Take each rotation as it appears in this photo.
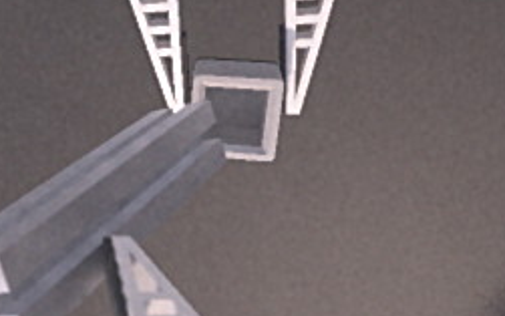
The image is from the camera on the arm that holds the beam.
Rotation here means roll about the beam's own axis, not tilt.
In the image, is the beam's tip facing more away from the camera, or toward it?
away

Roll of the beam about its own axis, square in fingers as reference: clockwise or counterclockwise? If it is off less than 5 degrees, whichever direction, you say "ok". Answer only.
counterclockwise
